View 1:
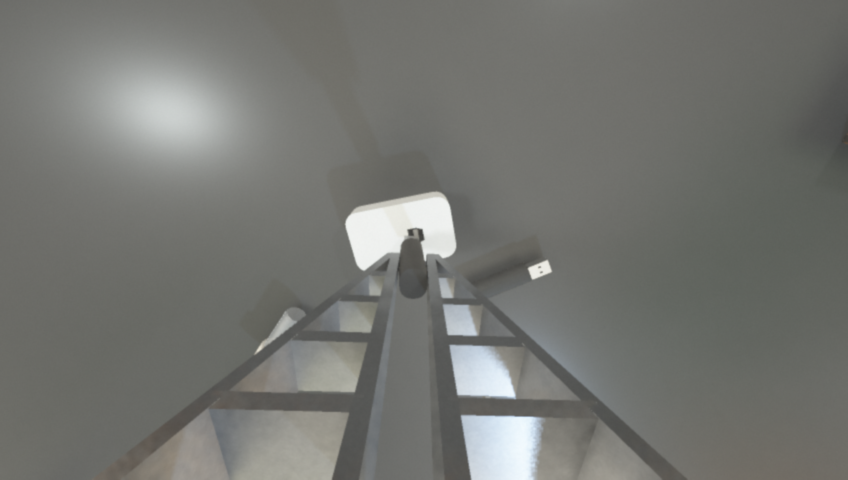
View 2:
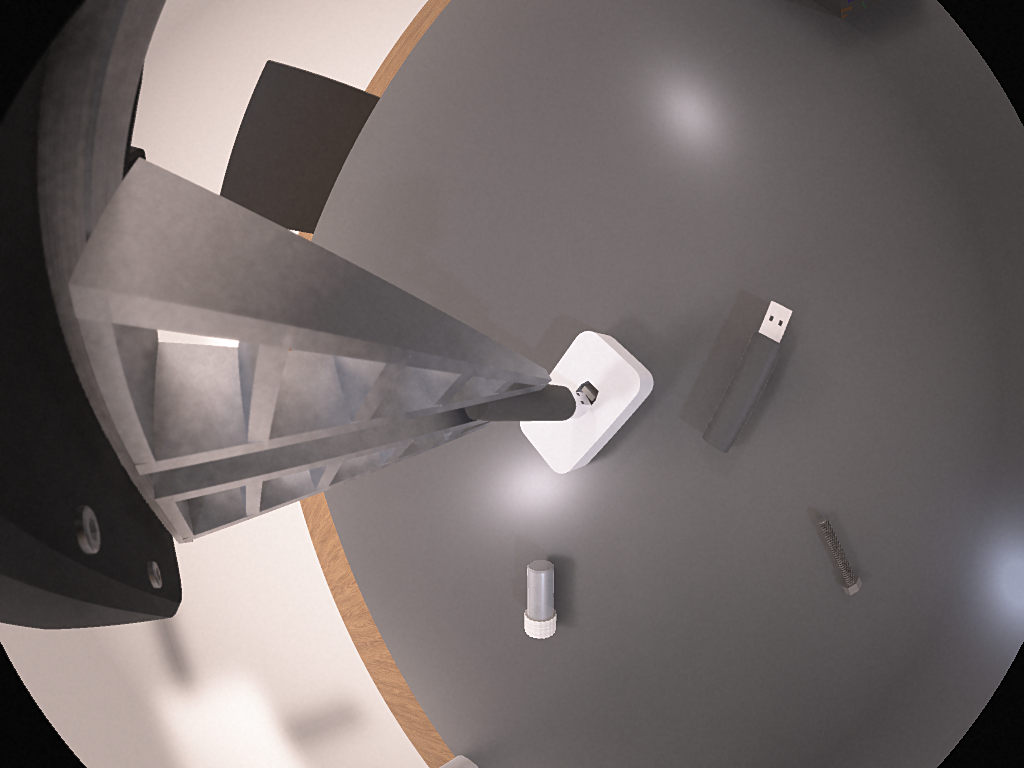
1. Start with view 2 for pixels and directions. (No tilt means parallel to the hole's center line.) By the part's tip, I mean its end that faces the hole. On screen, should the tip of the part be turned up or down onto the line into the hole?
up
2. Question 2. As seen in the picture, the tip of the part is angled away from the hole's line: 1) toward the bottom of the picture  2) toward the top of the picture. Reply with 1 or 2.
1
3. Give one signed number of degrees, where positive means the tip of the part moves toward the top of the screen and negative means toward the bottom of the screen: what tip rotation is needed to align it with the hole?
5.0
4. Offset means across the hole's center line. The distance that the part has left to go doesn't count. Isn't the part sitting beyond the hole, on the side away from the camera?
Yes
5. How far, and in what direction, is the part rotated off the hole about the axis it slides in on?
13.3 degrees clockwise
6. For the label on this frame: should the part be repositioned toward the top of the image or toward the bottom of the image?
Top
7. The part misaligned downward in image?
Yes
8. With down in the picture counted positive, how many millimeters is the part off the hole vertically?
3.8 mm
